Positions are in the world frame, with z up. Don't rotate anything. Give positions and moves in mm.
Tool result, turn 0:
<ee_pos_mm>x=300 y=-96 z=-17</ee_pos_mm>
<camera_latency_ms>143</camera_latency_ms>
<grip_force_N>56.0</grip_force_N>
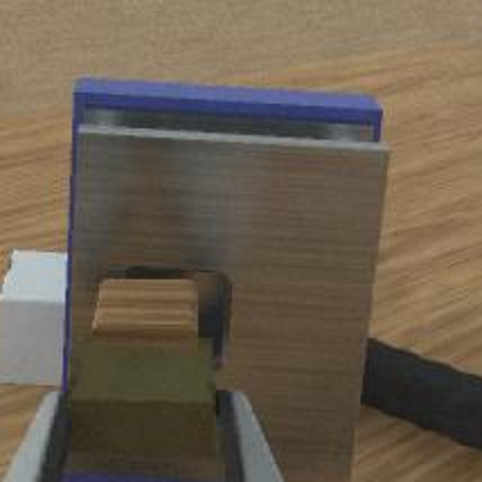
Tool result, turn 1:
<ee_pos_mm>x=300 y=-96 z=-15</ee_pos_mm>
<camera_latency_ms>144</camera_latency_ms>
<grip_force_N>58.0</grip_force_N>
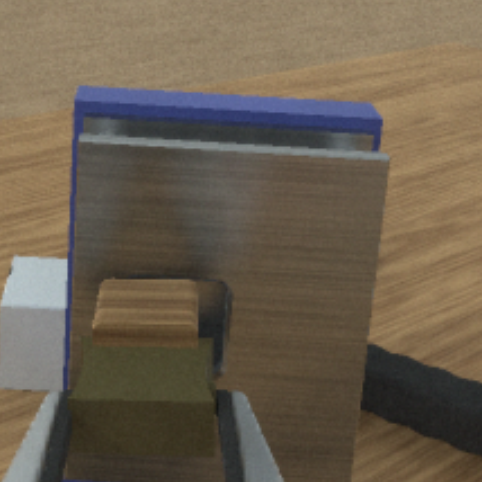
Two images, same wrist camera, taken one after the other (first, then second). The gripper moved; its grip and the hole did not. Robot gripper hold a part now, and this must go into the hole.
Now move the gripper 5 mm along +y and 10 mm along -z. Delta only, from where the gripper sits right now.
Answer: x=0 y=5 z=-10
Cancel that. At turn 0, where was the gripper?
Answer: x=300 y=-96 z=-17
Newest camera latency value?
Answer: 144 ms
